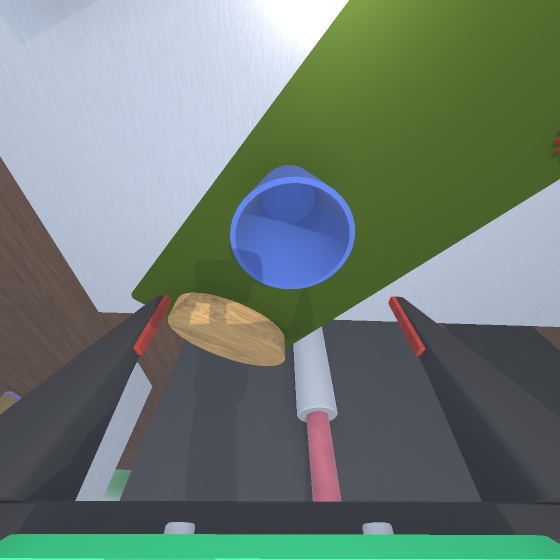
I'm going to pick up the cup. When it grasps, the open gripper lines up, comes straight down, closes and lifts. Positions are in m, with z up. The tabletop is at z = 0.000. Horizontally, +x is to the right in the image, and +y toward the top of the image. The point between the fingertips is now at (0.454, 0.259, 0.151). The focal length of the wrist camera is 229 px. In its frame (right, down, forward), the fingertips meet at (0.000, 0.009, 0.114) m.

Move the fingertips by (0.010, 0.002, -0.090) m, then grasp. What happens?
It's held firmly, and lifts cleanly.

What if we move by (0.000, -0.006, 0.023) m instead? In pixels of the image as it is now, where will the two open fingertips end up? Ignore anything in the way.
(154, 343) and (404, 344)

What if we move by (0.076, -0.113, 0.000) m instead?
(306, 402) and (442, 403)

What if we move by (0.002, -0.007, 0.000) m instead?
(177, 309) and (388, 310)

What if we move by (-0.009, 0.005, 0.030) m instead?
(112, 342) and (398, 343)

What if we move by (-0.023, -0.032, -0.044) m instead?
(173, 290) and (322, 290)

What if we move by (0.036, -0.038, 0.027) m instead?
(243, 390) and (459, 391)

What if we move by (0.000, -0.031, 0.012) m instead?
(178, 356) and (380, 357)
